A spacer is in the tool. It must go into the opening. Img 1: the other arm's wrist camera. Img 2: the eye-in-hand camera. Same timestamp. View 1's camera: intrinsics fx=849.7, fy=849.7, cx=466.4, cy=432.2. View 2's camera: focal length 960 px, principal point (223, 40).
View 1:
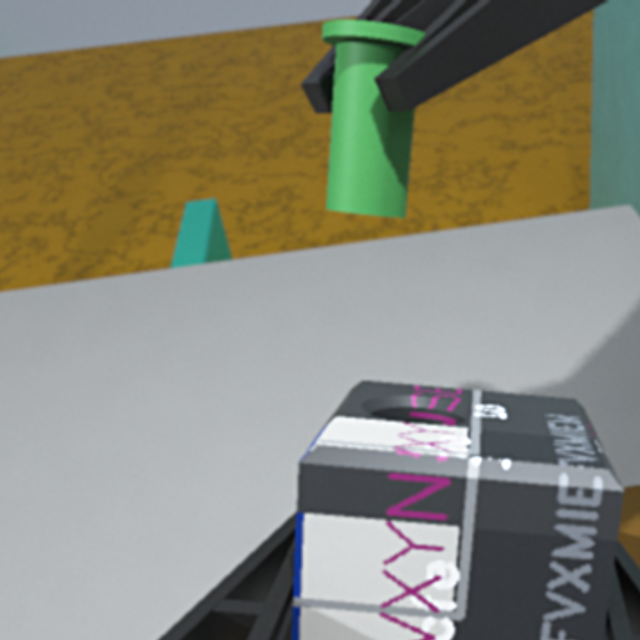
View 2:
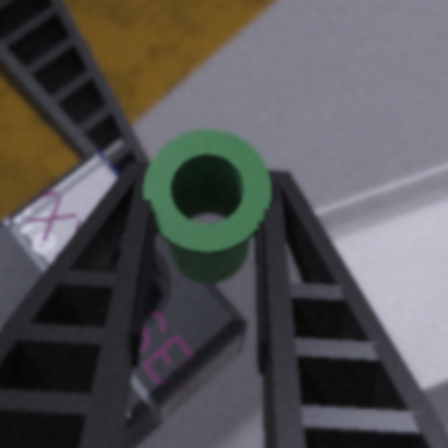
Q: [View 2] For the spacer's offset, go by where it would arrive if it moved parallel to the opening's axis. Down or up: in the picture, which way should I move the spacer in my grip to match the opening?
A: up

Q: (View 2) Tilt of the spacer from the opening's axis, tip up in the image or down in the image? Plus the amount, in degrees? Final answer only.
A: Up, 0.8°
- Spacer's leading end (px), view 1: (366, 213)
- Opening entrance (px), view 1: (418, 409)
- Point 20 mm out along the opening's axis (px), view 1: (428, 280)
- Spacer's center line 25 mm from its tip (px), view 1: (379, 44)
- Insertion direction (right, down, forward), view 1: [-0.09, 0.96, 0.26]
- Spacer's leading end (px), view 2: (209, 244)
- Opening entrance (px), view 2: (122, 284)
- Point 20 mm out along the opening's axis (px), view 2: (114, 254)
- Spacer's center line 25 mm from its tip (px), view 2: (207, 192)
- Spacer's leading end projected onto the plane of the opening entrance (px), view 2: (207, 289)
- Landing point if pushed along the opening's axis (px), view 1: (356, 388)
